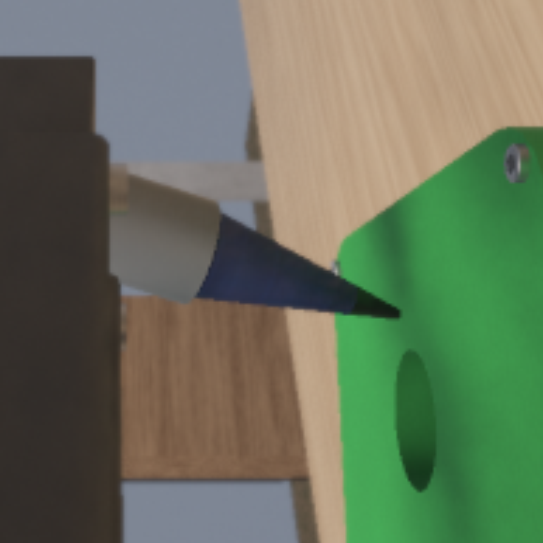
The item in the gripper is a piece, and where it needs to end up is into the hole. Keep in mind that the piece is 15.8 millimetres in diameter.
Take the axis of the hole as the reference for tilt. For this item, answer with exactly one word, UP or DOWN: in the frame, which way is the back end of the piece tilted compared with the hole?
UP
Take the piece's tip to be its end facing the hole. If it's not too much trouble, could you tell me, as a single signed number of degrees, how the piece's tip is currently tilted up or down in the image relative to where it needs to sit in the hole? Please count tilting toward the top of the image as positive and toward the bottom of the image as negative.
-16°
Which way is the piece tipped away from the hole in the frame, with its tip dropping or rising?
dropping
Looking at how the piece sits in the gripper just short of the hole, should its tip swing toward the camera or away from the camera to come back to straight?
Its tip should swing 11° toward the camera.
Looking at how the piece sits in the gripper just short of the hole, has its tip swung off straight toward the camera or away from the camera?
Its tip has swung 11° away from the camera.
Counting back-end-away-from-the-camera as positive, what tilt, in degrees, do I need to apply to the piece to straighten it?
11 degrees
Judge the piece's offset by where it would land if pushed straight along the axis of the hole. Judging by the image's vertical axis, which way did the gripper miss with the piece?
Up
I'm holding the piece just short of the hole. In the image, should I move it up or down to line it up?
down
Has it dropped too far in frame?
No
